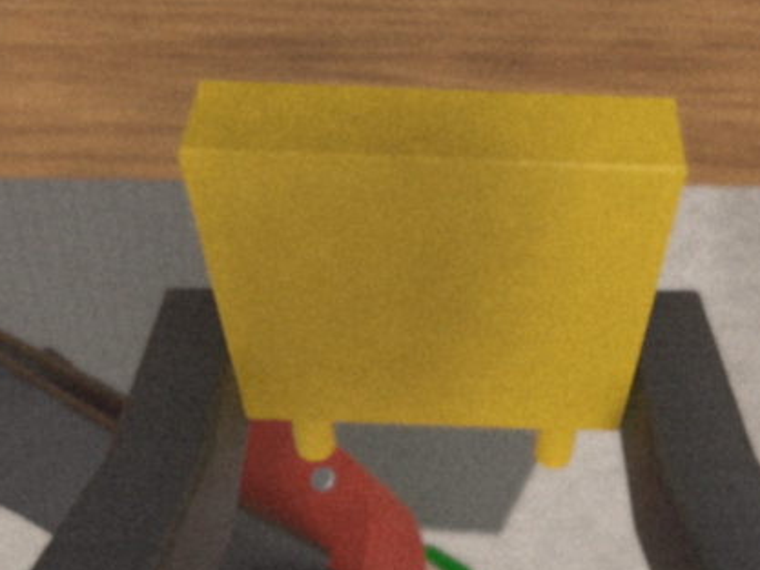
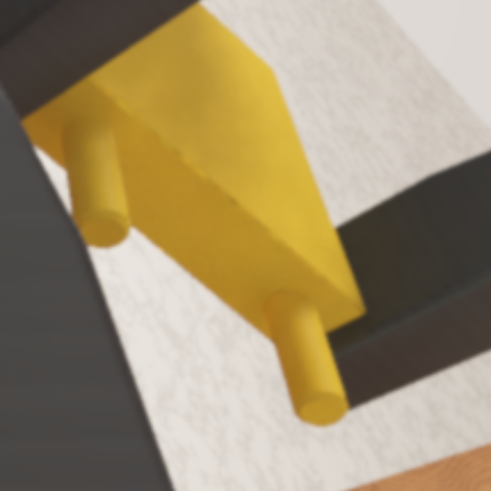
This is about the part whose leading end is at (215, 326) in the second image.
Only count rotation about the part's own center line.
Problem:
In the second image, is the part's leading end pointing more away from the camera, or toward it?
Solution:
toward
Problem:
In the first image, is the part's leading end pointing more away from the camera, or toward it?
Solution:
away
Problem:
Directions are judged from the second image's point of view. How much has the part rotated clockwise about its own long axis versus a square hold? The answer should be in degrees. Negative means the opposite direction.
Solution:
-3
